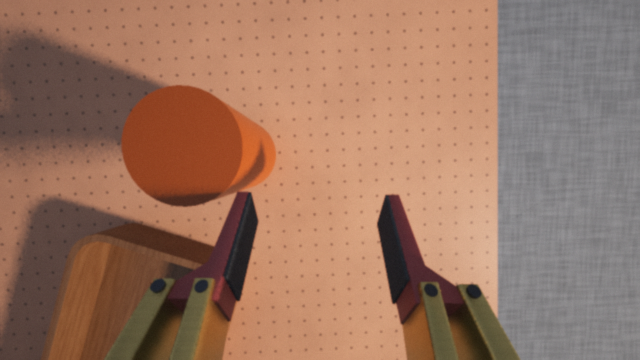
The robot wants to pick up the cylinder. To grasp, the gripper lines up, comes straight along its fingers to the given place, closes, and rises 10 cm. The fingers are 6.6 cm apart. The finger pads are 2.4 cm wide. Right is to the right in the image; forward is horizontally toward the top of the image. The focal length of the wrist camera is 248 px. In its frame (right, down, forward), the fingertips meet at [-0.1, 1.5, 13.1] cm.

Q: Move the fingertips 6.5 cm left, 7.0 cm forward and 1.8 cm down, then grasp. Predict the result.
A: It's held firmly, and lifts cleanly.

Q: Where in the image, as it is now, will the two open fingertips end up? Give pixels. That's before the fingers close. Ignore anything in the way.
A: [150, 82] and [264, 85]

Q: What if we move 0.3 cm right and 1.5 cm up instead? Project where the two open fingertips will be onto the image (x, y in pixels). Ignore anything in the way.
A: [253, 213] and [394, 216]

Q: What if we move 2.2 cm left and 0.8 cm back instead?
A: [213, 221] and [338, 224]

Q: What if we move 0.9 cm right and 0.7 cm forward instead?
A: [272, 193] and [397, 196]

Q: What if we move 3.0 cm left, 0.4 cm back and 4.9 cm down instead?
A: [231, 201] and [322, 203]
